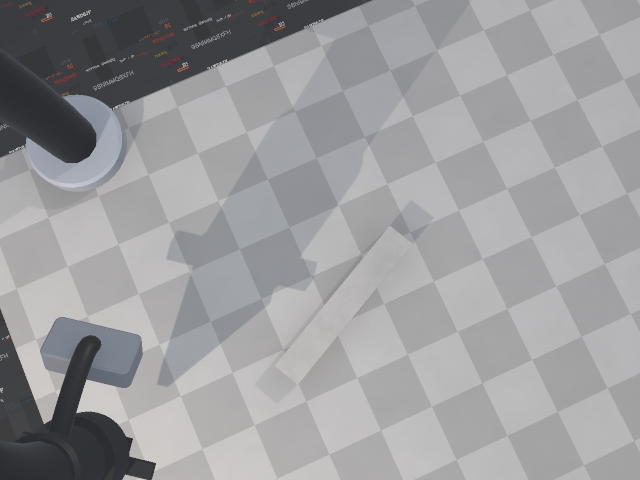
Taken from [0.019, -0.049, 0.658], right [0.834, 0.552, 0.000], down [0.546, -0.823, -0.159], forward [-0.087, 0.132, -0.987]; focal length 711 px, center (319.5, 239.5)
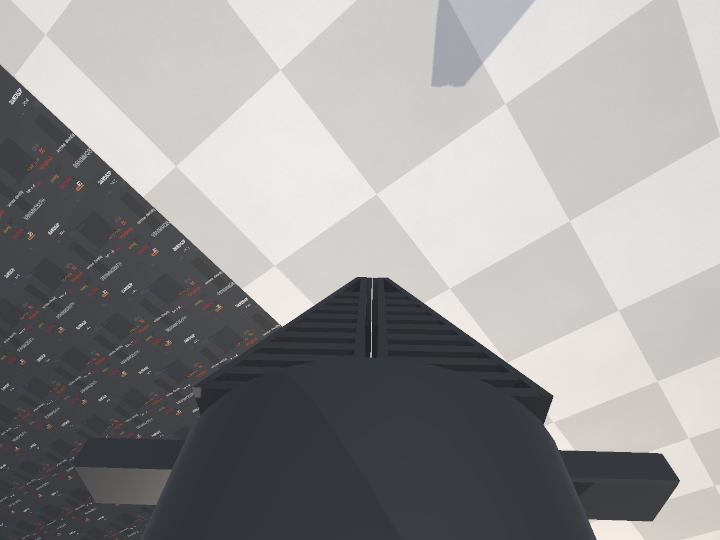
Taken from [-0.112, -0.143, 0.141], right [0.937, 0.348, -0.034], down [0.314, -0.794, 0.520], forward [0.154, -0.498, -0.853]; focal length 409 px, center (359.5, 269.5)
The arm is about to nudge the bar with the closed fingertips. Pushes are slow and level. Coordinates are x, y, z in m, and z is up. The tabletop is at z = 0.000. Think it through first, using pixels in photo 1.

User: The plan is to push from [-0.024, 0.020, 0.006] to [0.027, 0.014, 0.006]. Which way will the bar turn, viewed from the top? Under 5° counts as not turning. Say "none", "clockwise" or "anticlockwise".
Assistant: Center of mass: [344, 304]
Path: [322, 265] to [364, 300]
Looking along the push, its line passes 0.015 m left of the center of mass.
Pushing on the left turns it clockwise.
Answer: clockwise
